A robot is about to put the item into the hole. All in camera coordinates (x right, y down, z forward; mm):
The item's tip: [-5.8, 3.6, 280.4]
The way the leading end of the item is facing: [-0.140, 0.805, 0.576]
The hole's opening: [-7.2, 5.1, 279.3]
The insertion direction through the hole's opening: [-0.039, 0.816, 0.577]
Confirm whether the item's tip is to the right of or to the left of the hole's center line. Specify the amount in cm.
right, 0.14 cm

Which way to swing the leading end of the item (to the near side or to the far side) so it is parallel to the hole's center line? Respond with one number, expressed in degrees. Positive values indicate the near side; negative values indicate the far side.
0

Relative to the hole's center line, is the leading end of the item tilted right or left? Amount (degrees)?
left, 6°

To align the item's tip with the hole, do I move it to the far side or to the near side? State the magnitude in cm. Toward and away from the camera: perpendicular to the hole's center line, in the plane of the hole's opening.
near side, 0.18 cm
